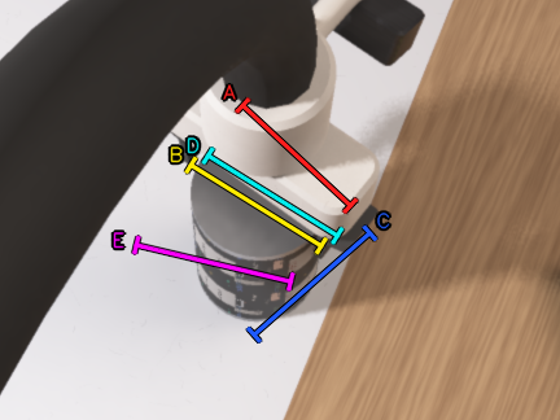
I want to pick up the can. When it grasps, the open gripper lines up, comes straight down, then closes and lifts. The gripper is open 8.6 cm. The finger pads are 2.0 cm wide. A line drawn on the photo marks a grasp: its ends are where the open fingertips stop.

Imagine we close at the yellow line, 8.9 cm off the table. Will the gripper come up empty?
No
